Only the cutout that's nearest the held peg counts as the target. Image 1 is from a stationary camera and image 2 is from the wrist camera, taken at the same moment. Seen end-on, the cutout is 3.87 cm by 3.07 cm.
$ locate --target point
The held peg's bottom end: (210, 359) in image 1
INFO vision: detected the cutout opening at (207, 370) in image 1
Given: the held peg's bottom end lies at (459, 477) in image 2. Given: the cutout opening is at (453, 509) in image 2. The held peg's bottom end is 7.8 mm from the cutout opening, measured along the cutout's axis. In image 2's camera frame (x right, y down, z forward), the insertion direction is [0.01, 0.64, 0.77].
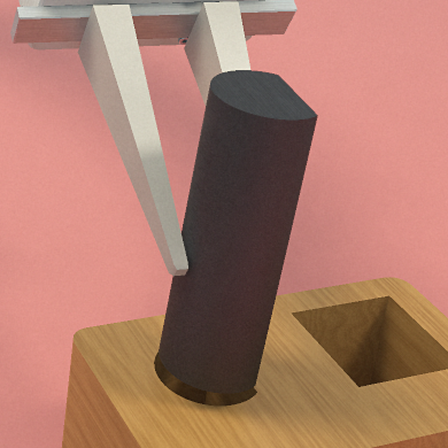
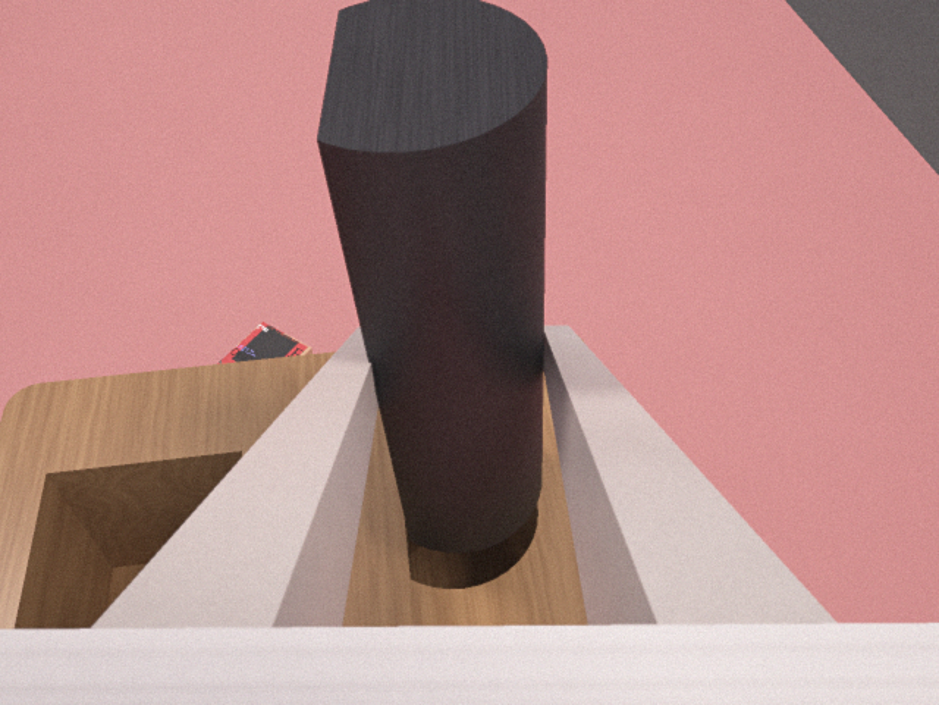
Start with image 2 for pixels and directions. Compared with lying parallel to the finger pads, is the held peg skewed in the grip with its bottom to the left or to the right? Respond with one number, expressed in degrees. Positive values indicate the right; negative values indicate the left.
3
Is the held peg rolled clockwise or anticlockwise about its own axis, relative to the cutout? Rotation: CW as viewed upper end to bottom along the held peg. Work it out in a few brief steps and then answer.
Across its bottom, its midline runs from (394, 479) to (524, 474)
Matched to the cutout, that would run from (394, 486) to (523, 467)
So it's rolled about 7° clockwise
So: clockwise
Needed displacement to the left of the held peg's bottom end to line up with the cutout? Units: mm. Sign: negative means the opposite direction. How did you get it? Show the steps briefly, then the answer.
Bottom at (459, 477), cutout at (453, 509)
Gap along the axis ≈ 7.8 mm
Pushed straight in, it lands at (459, 495)
Its miss has a component of 6.6 px to the right
Scale that way ≈ 4.35 px/mm
Offset = 6.6 / 4.35 = 1.5 mm
So: 1.5
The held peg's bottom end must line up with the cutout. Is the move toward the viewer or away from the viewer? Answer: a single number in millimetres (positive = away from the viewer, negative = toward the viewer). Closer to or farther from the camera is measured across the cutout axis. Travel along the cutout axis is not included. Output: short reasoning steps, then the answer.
Image 2: bottom at (459, 477), cutout at (453, 509)
Image 1: bottom at (210, 359), cutout at (207, 370)
Let g be the gap along the axis, d the offset away from image 2's camera, and s the offset to the right in image 2
s ≈ 1.5 mm
In image 2 it looks 7.1 mm out along the axis: 0.5 g + 0.87 d - 0.01 s = 7.1
In image 1 it looks 3.8 mm out along the axis: 0.8 g - 0.53 d - 0.28 s = 3.8
Solving: g = 7.7 mm, d = 3.7 mm
So: -3.7
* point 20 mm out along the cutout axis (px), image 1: (215, 323)
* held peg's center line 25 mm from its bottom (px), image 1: (223, 299)
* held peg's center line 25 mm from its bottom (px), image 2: (451, 411)
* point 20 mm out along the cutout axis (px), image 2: (451, 461)
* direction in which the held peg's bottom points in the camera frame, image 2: [0.06, 0.64, 0.77]
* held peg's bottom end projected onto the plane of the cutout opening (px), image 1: (208, 377)
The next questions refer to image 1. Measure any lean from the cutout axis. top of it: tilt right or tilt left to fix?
left
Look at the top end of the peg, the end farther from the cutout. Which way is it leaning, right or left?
Right
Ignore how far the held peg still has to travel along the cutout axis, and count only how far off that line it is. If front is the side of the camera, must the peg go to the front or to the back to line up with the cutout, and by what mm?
To the back, 4.0 mm.
